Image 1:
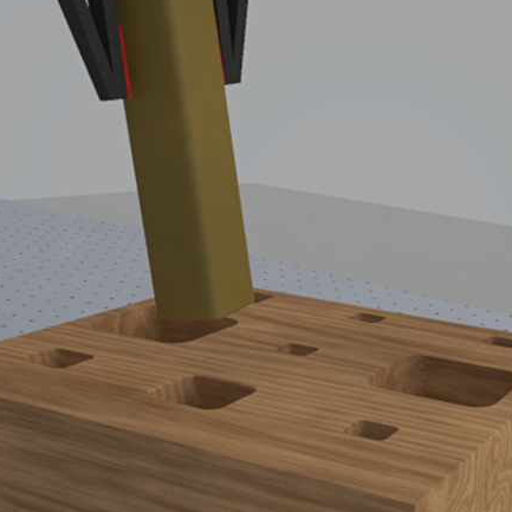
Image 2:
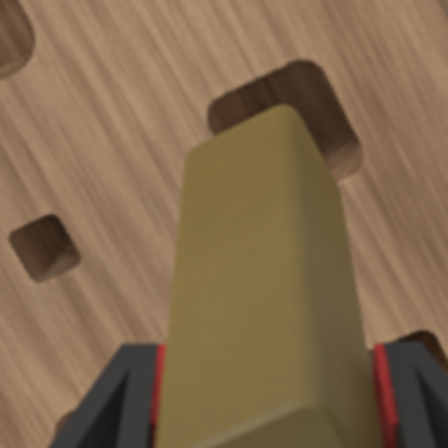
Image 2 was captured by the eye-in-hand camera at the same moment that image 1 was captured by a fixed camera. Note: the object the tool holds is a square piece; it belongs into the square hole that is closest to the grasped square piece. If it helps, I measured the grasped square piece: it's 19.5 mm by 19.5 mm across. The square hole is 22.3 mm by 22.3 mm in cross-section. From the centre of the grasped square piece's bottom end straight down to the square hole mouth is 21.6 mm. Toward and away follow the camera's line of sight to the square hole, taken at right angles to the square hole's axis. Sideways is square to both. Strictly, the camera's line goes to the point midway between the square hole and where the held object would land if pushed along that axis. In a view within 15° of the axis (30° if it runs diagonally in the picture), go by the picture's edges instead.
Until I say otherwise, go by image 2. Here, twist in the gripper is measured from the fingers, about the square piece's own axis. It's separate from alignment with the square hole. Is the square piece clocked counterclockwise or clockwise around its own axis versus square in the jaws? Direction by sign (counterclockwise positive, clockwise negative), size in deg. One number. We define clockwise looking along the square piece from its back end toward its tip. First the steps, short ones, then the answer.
Across its tip, its midline runs from [212, 202] to [315, 152]
Square in the fingers, that would run from [205, 177] to [321, 177]
So it's rolled about 28° counterclockwise
So: 28

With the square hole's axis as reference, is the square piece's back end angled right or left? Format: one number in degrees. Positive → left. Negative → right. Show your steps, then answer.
Tip at [263, 177]
50 mm back along its center line: [269, 333]
If it were straight, that would be at [206, 301]
The difference has a component of 70.9 px right
At about 8.14 px/mm, that's 70.9 / 8.14 = 8.7 mm
Its back end leans asin(8.7 / 50) = 10° that way, so its tip points left
So: -10

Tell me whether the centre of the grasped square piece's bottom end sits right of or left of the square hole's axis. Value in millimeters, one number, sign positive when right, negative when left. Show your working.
Tip at [263, 177], square hole at [285, 137]
Gap along the axis ≈ 21.6 mm
Pushed straight in, it lands at [280, 139]
Its miss has a component of 3.2 px left
Scale that way ≈ 5.85 px/mm
Offset = 3.2 / 5.85 = 0.5 mm
So: -0.5

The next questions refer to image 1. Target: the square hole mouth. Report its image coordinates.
[202, 391]

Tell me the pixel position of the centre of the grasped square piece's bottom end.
[207, 310]

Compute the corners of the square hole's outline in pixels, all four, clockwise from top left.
[141, 394], [192, 373], [261, 388], [213, 411]

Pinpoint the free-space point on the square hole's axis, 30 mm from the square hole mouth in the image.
[206, 279]

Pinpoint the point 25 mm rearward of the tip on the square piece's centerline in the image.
[192, 216]

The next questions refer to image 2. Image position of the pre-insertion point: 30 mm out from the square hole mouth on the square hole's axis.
[260, 192]

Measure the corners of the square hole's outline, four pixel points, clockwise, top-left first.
[198, 107], [314, 51], [372, 167], [257, 218]

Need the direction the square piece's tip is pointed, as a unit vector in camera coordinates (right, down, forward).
[0.00, -0.41, 0.91]

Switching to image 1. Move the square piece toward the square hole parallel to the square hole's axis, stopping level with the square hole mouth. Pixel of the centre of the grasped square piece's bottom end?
[204, 390]

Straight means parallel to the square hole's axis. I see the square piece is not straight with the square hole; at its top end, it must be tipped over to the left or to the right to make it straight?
It must be tipped to the right.

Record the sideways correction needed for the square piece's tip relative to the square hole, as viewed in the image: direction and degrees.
Left, 10°
